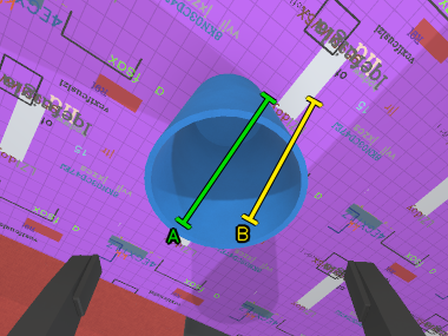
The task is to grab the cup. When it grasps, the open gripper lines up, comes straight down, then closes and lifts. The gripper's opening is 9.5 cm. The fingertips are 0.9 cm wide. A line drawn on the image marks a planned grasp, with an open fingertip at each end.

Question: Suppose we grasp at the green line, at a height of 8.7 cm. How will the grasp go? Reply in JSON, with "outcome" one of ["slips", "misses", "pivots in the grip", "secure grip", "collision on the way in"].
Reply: {"outcome": "secure grip"}
